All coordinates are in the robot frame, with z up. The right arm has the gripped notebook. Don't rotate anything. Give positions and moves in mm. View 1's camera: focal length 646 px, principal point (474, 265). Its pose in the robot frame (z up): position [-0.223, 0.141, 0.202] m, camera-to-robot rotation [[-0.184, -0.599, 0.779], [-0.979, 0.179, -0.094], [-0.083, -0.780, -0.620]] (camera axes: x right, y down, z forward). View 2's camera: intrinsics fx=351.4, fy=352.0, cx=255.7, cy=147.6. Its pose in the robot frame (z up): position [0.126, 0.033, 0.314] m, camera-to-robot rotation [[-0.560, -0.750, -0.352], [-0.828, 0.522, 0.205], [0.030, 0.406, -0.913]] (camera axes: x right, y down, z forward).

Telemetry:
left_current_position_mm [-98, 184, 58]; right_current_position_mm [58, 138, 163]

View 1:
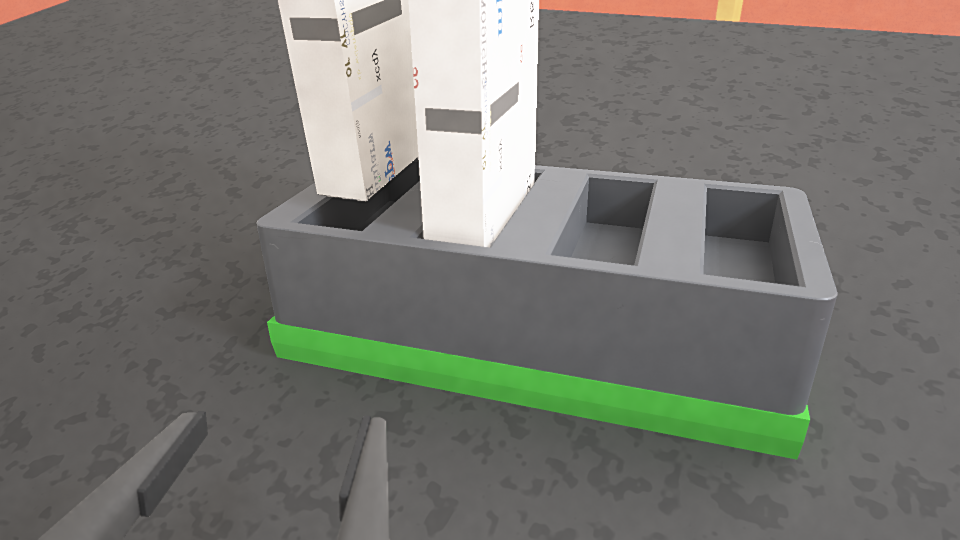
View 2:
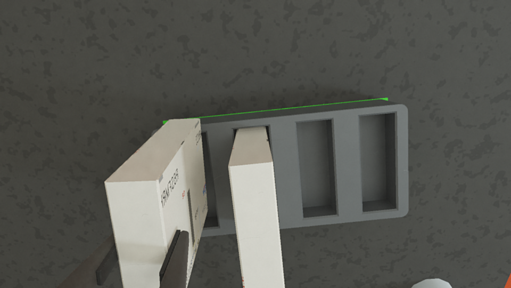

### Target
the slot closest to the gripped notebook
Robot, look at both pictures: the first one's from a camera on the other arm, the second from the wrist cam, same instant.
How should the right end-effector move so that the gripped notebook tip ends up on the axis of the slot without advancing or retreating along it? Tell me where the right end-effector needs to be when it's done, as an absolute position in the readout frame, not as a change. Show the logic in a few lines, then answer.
Now at [58, 138, 163]
Move by [-15, 7, 3]
x: 58 - 15 = 43
y: 138 + 7 = 145
z: 163 + 3 = 166
Final answer: [43, 145, 166]
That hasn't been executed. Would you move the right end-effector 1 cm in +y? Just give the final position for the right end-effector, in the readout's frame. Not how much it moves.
[58, 148, 163]
